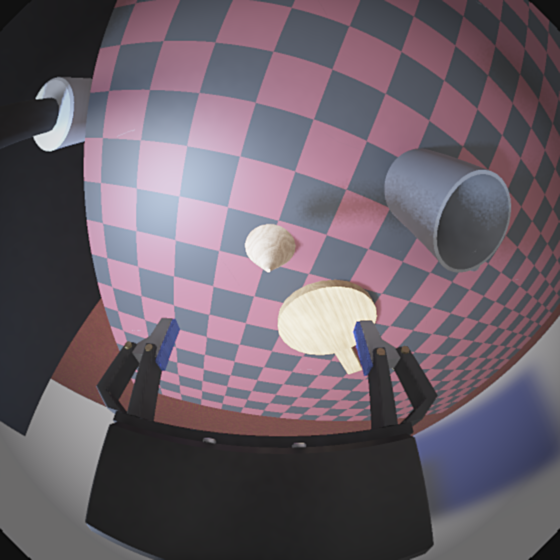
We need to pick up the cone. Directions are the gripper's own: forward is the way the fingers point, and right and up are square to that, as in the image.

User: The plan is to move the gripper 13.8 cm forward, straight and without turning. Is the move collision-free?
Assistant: No
